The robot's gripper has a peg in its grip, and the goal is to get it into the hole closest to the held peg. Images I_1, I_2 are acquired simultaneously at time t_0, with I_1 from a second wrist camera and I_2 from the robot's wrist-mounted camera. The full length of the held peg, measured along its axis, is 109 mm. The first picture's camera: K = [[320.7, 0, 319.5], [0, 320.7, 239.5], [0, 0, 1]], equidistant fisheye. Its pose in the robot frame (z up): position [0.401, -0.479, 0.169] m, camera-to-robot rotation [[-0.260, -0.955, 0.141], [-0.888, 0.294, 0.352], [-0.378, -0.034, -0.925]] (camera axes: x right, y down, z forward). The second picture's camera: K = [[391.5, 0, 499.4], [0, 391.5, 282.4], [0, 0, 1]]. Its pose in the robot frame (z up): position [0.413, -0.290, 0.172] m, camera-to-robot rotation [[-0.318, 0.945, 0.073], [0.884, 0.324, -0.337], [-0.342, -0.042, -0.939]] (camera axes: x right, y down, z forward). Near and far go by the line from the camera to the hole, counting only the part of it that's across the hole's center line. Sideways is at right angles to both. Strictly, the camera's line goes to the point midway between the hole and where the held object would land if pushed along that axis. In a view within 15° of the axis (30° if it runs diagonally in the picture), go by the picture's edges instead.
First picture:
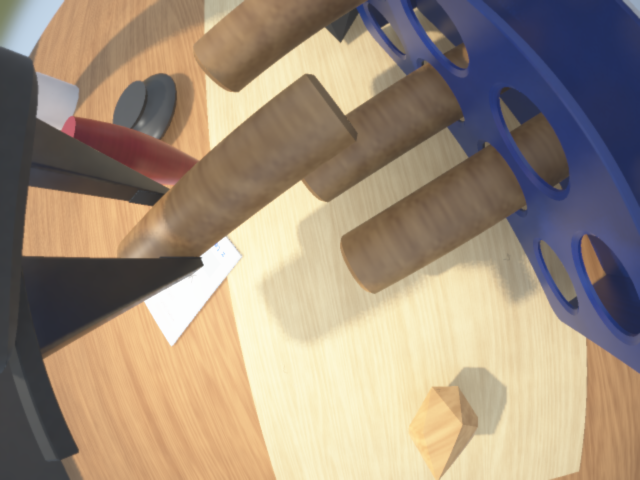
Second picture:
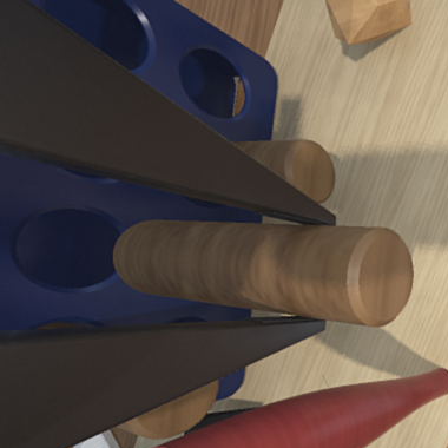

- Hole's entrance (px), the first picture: (433, 29)
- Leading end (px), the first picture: (336, 103)
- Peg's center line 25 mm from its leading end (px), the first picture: (277, 146)
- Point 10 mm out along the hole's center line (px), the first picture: (408, 44)
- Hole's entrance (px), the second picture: (77, 249)
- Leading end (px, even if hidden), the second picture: (157, 257)
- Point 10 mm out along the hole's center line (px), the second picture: (91, 251)
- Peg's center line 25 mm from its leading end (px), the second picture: (199, 261)
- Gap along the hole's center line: 40.7 mm
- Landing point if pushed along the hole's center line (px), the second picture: (97, 249)
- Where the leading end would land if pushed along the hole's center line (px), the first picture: (435, 41)
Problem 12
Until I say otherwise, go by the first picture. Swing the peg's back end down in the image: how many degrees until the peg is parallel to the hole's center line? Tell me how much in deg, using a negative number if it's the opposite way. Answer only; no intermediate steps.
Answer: -1
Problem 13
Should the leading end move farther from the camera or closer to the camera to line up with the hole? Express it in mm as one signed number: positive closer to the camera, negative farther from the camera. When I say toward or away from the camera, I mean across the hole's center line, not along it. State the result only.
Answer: +4.7
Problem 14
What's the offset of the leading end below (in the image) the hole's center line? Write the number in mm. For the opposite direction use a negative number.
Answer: +3.7
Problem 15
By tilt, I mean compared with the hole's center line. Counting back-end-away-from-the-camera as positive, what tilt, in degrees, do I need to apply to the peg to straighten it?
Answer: 2 degrees
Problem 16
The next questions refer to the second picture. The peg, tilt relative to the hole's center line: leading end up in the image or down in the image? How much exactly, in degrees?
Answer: 1° down
